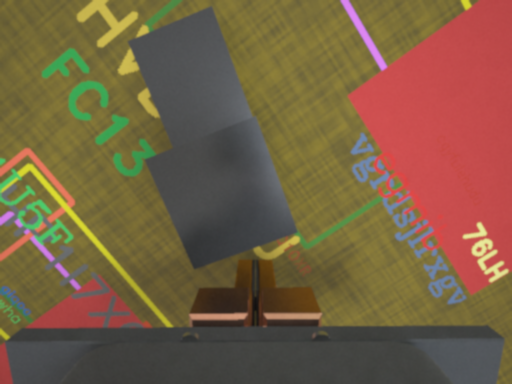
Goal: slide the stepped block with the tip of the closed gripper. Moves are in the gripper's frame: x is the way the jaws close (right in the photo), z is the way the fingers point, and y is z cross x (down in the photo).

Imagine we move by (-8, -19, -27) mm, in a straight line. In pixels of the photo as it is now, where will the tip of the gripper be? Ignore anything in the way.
(231, 271)

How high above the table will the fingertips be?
41 mm

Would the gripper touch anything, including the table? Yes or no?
Yes
